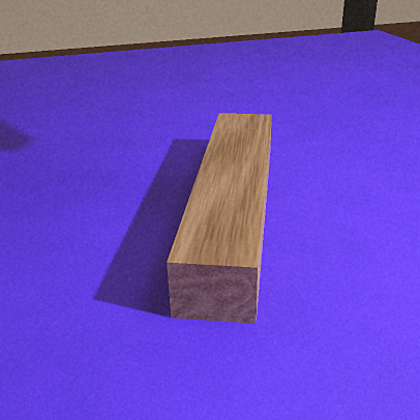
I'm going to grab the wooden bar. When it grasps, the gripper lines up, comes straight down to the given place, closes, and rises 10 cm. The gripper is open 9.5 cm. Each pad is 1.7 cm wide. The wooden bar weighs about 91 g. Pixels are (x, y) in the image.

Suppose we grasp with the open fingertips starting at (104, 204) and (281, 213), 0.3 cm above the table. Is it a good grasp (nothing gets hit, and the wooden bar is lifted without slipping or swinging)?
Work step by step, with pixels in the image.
Way in: clear.
The fingers overlap it by 2.4 cm from their tips.
Width at the pads: 3.3 cm
Once gripped, the pads press on it head-on.
Weight: about 91 g
Center of mass: (233, 192), 0.1 cm horizontally from the middle of where it's gripped
The pads can hold that.
Answer: Yes.
